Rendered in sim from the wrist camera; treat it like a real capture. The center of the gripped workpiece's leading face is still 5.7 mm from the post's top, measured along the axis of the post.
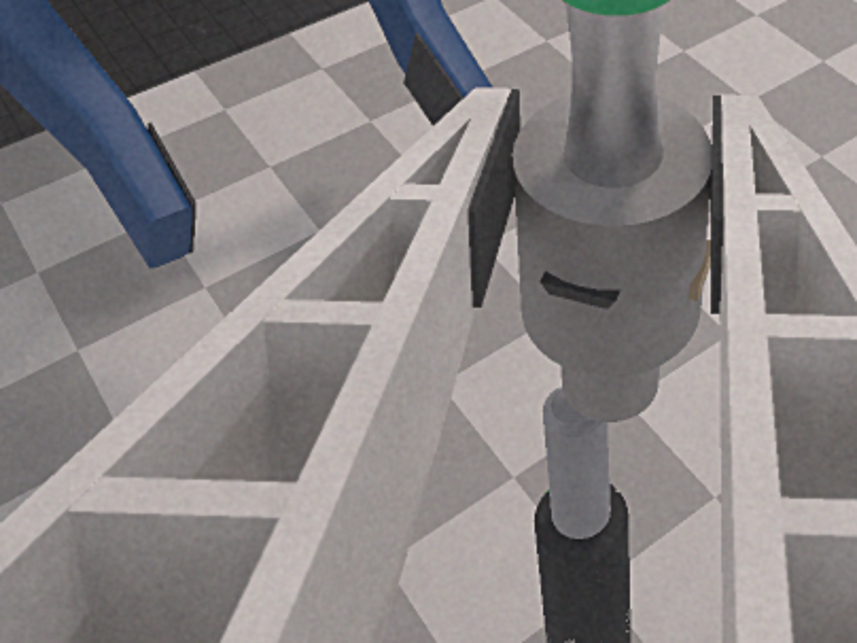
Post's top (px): (574, 404)
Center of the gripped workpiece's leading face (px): (610, 381)
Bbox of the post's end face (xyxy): [550, 384, 597, 424]
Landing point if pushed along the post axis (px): (611, 406)

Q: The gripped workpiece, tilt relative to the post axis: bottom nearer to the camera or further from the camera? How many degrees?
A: Further, 0.3°

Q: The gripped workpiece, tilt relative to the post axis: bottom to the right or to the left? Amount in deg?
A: Left, 1.6°

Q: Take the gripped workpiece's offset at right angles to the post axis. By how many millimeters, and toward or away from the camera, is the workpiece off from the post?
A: 0.8 mm toward the camera.

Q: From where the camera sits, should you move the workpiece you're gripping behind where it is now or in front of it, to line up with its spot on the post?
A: Behind
